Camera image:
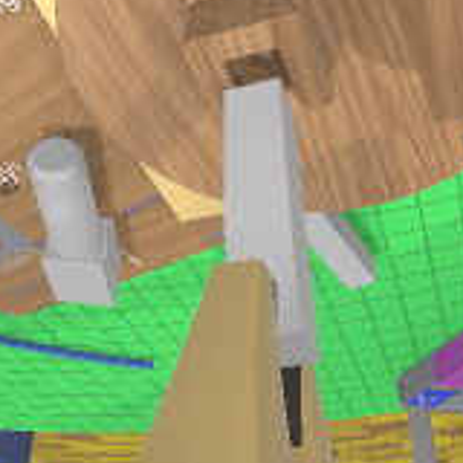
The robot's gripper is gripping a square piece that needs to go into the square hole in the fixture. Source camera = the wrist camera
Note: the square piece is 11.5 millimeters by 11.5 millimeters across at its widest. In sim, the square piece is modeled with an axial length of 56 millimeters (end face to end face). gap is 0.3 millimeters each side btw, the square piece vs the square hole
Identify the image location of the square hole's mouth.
(259, 76)
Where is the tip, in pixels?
(260, 103)
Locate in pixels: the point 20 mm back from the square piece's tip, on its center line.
(264, 177)
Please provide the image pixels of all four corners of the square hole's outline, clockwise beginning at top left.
(223, 62), (277, 49), (295, 89), (243, 102)
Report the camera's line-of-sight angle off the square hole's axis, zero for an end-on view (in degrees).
42
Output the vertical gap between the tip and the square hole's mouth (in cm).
0.8
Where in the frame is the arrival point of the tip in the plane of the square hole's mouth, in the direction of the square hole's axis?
(261, 79)
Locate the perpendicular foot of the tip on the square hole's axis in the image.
(258, 100)
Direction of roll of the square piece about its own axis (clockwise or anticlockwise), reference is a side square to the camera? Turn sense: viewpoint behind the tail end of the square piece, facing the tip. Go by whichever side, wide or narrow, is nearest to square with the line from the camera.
Anticlockwise
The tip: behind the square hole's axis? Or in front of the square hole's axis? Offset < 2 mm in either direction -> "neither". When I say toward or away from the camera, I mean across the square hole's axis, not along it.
neither
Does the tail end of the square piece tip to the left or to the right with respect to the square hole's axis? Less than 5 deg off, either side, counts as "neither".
neither
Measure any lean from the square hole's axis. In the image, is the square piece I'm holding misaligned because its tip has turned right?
No
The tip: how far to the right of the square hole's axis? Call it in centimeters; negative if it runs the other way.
0.0
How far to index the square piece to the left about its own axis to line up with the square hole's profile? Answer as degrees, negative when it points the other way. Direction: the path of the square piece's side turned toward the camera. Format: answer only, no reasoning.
+3
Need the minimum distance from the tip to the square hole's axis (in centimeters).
0.1
